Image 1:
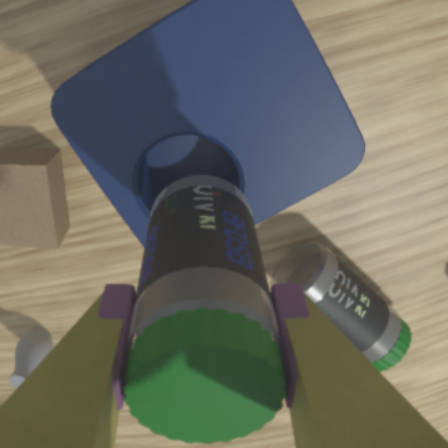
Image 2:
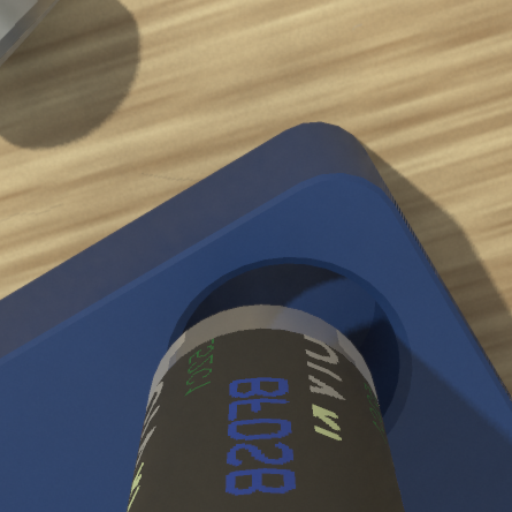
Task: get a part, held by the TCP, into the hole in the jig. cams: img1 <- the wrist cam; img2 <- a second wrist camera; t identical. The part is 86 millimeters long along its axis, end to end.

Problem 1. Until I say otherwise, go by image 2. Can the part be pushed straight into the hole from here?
Not yet. Move the part 5 mm to the right and 5 mm away from the viewer. Then guide it straight in.
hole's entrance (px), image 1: (188, 185)
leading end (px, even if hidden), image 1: (201, 219)
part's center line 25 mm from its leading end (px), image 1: (202, 255)
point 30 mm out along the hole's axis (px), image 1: (184, 221)
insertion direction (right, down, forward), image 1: [0.03, -0.29, 0.96]
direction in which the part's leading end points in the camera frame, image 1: [0.00, -0.29, 0.96]
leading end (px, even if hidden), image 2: (262, 404)
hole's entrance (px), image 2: (288, 373)
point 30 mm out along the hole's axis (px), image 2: (301, 460)
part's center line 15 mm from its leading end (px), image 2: (263, 452)
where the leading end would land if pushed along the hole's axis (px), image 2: (257, 351)
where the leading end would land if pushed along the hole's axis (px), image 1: (202, 196)
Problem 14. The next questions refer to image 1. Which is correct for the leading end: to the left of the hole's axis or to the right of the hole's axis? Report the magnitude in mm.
6 mm right
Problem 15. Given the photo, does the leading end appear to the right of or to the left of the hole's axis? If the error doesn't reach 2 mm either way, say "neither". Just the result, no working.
right
